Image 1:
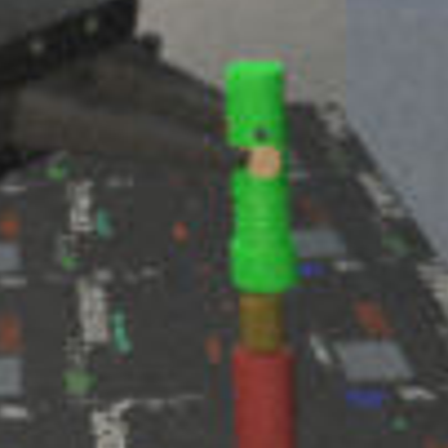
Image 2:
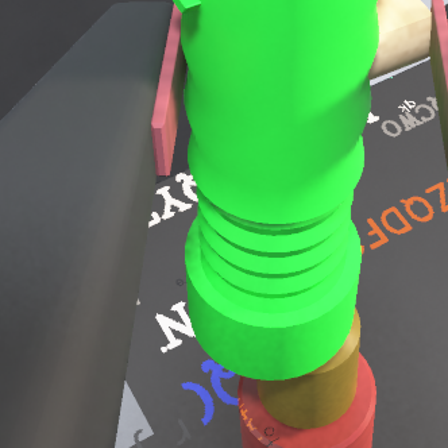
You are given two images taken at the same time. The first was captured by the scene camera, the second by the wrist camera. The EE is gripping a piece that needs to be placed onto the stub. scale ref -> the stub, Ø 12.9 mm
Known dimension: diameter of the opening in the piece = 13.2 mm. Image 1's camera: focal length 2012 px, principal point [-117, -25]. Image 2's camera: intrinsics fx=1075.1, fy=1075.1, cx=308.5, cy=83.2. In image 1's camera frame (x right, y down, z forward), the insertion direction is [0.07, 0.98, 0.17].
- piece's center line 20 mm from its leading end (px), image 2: [274, 202]
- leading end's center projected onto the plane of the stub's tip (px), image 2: [272, 316]
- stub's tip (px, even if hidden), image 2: [306, 316]

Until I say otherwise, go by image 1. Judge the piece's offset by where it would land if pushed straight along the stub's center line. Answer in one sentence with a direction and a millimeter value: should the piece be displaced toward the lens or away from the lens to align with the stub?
It should be displaced 4 mm toward the lens.

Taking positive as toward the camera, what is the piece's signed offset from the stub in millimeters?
-4 mm
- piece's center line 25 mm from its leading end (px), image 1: [262, 200]
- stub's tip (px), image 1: [261, 292]
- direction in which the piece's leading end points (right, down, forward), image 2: [-0.04, 0.69, 0.73]
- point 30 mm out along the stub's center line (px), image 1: [257, 194]
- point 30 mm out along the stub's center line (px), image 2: [306, 154]

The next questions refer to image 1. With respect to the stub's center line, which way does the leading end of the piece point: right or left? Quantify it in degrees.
1° right

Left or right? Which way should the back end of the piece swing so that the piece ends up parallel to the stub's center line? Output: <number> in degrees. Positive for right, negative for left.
1
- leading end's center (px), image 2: [271, 306]

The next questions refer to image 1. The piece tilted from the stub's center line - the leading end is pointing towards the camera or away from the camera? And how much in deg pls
2° away

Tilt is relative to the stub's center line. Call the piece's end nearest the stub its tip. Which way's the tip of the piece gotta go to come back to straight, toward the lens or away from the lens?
Toward
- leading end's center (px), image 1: [266, 280]
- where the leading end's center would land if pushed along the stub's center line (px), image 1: [267, 288]
